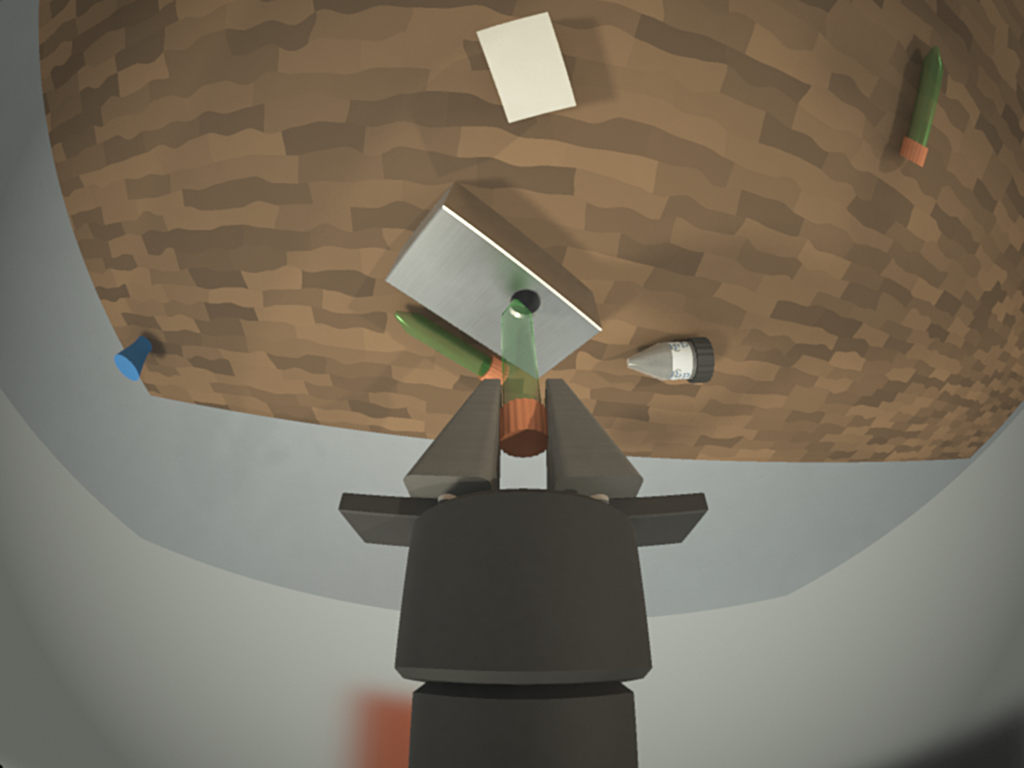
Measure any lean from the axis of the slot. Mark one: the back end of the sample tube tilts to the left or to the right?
right
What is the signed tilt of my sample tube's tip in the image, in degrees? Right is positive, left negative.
-3°
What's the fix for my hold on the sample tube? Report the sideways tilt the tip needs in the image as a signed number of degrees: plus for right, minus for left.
3°
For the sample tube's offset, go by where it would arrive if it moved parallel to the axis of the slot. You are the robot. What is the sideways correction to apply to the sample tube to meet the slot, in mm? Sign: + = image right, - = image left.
+4.4 mm
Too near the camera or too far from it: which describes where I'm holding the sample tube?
Too near the camera.
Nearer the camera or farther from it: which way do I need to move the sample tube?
Farther from it.
